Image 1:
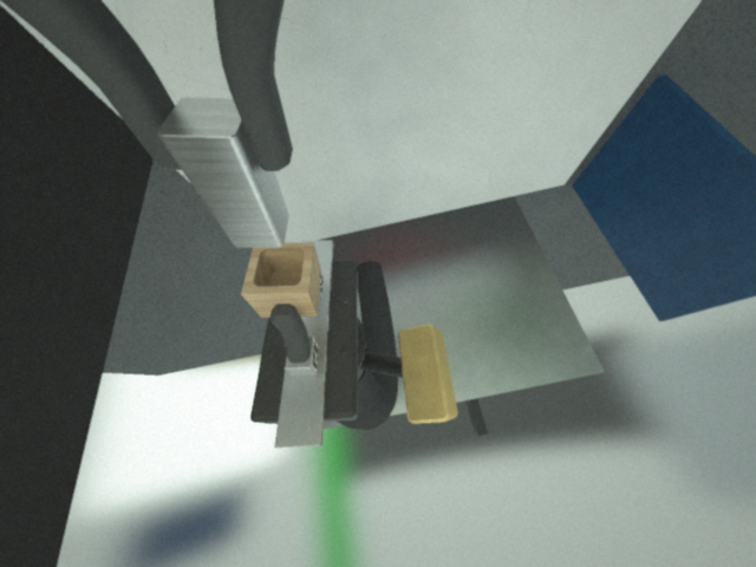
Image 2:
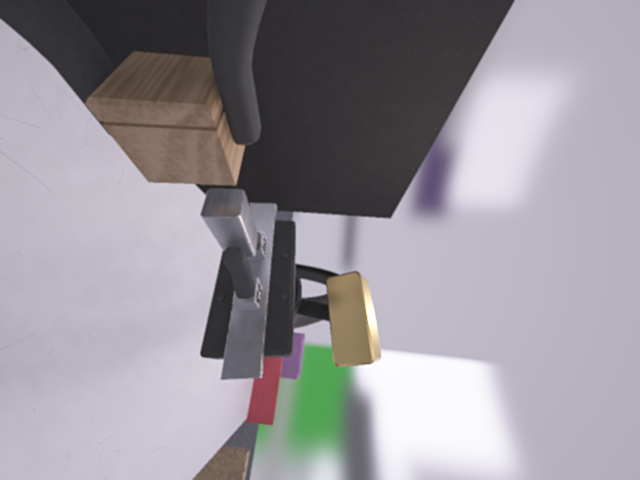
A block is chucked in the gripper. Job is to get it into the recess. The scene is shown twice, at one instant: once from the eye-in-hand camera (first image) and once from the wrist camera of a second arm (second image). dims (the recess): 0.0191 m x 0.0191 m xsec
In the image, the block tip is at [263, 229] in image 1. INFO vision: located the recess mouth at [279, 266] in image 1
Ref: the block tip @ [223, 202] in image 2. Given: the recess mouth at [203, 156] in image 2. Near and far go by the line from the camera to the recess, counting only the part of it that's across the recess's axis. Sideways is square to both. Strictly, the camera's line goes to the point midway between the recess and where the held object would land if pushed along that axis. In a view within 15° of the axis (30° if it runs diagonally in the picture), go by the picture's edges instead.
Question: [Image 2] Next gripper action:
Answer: It's lined up and straight, so slide it straight in.
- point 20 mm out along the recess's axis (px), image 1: [263, 234]
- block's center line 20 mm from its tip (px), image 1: [238, 179]
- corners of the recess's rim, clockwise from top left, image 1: [260, 248], [305, 248], [300, 285], [251, 286]
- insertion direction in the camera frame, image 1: [-0.05, 0.51, 0.86]
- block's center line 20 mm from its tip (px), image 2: [235, 228]
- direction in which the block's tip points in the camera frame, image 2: [0.09, -0.52, -0.85]
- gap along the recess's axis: 22.8 mm
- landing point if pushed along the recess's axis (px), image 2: [202, 157]
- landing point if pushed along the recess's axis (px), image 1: [281, 266]
